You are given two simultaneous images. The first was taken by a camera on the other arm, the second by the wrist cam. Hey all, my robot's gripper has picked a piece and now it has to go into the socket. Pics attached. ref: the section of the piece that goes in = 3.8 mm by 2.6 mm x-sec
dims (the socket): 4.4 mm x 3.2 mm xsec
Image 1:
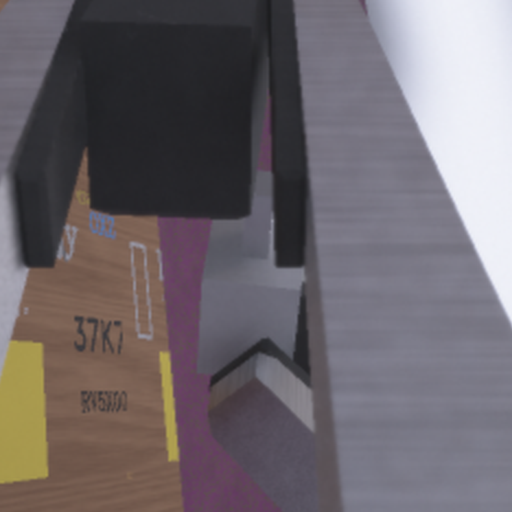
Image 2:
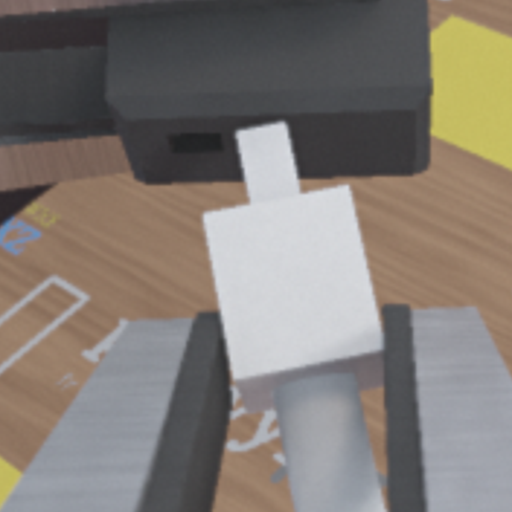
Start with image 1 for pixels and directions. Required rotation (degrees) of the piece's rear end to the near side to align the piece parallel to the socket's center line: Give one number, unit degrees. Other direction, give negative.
10

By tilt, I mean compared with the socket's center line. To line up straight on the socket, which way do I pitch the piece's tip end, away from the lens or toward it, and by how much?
Away from the lens, 10°

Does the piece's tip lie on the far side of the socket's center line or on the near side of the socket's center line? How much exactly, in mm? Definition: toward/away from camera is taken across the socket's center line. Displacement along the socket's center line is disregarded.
far side, 5 mm

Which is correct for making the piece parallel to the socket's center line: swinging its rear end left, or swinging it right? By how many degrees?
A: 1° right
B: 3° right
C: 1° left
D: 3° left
B

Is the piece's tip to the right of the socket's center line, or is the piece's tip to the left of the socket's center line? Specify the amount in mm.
right, 6 mm

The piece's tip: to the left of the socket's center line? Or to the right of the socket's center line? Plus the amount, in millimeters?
right, 6 mm
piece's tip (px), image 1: (261, 182)
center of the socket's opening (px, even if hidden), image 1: (196, 187)
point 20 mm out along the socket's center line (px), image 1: (199, 370)
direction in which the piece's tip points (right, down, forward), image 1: [0.07, -0.87, -0.49]
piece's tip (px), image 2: (262, 134)
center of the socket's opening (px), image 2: (195, 143)
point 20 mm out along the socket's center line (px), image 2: (192, 367)
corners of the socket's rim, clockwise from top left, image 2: (166, 134), (220, 132), (224, 151), (172, 153)
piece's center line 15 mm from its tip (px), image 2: (298, 310)
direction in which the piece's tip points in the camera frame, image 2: [-0.21, -0.93, 0.31]
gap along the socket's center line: 3 mm
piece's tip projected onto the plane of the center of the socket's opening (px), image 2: (262, 104)
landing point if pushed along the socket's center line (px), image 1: (262, 157)

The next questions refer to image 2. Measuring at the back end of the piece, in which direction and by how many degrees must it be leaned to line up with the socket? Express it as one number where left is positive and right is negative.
+10°

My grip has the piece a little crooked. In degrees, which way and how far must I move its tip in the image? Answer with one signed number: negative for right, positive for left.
-10°

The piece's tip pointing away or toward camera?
toward

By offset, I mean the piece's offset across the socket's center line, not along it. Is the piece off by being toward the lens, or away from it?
Toward the lens, 6 mm.

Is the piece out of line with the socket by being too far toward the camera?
Yes
